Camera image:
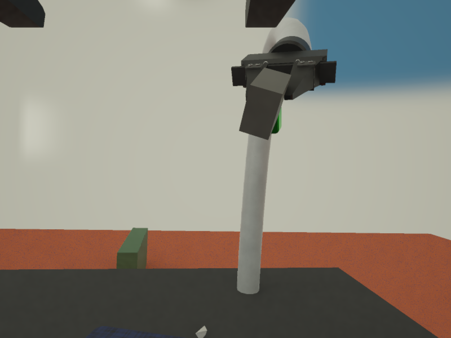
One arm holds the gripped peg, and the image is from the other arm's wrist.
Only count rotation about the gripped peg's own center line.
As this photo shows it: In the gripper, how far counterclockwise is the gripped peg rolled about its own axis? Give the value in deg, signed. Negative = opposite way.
-18
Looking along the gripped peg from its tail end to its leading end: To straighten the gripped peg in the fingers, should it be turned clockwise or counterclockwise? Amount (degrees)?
clockwise, 18°
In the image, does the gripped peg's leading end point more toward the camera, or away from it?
toward
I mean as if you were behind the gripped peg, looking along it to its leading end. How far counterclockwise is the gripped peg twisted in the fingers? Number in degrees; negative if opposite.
18
